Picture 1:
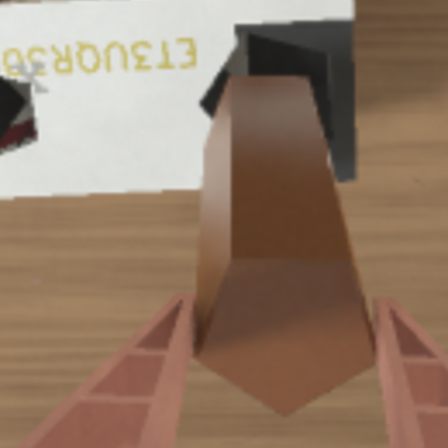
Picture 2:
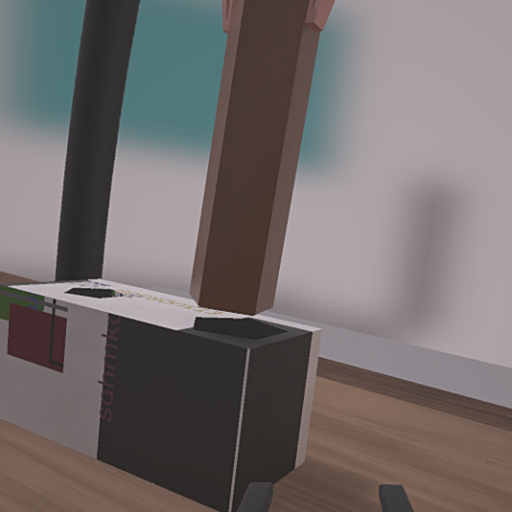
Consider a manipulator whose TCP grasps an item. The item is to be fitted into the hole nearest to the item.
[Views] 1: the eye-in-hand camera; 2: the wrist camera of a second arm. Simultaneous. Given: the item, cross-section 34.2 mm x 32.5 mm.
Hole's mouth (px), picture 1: (272, 100)
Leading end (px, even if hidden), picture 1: (266, 126)
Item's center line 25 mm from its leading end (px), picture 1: (269, 157)
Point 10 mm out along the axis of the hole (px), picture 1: (271, 111)
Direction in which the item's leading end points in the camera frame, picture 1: [-0.01, -0.39, 0.92]
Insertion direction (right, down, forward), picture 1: [0.04, -0.40, 0.92]
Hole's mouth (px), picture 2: (237, 326)
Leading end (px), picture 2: (229, 305)
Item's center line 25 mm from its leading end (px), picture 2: (239, 242)
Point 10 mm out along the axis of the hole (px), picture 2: (239, 302)
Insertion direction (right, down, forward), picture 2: [-0.13, 0.98, 0.12]
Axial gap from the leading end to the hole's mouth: 9.0 mm
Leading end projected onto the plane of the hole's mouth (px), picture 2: (227, 327)
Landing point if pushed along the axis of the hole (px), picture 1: (267, 115)

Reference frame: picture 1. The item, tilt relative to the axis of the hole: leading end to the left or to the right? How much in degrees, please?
3° left

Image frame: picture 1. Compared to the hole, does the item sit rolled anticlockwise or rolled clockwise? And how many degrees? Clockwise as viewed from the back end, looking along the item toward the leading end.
12° anticlockwise

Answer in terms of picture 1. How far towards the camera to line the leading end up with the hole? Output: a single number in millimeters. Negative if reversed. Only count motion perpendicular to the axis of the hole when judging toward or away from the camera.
4.6

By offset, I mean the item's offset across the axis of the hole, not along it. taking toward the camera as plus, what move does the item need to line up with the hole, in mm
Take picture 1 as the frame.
+4.6 mm
